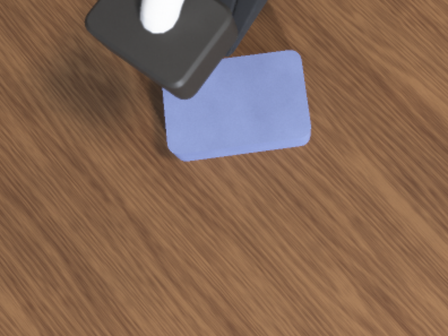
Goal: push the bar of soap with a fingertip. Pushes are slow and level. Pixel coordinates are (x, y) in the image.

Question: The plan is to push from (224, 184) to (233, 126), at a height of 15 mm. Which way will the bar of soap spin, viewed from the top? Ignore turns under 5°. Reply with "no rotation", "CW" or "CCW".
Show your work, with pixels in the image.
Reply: In the image, it goes mostly up.
The center of mass is at (237, 106).
The push's line passes through the center of mass.
Pushing up, through the center of mass, slides it with almost no turn.
Answer: no rotation
